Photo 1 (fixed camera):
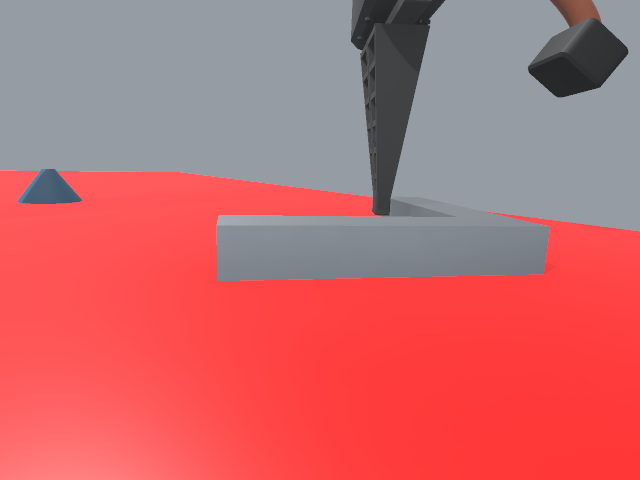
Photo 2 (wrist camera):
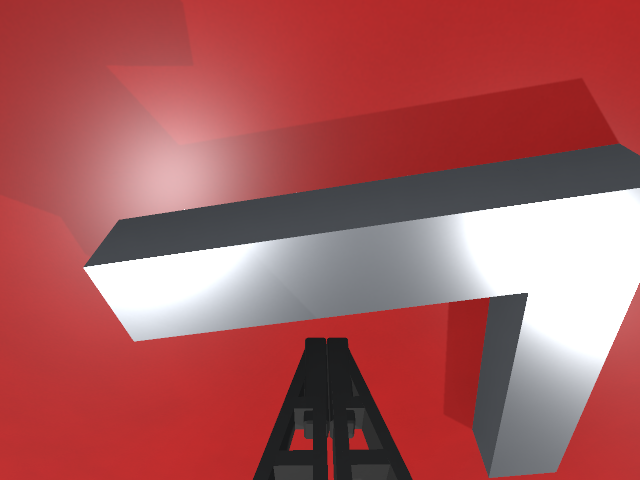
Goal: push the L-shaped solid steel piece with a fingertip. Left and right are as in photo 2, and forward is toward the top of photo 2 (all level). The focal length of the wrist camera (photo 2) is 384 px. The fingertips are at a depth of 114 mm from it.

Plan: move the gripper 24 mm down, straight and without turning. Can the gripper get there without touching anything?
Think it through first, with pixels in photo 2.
Path of the gripper's tip: [326, 345] to [324, 288]
Height above the table: 14 mm to -10 mm
After 14 mm, a finger hits the table at [341, 302].
Answer: No
